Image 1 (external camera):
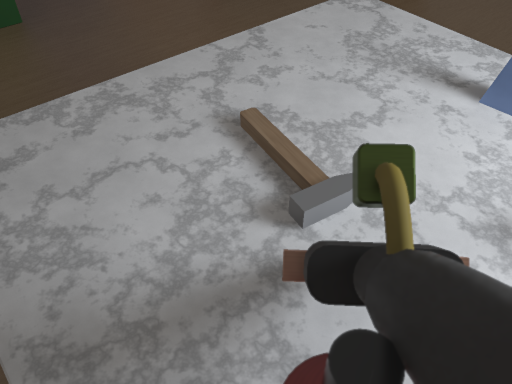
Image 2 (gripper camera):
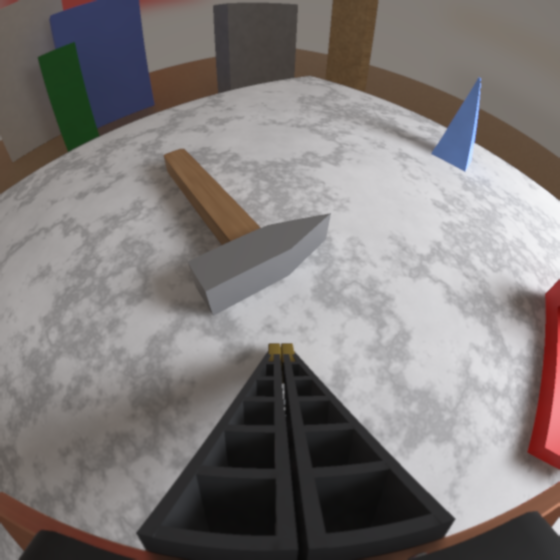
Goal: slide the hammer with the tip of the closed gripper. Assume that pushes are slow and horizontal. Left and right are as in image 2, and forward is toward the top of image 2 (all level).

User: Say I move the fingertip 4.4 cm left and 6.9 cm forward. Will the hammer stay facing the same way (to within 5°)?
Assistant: No.
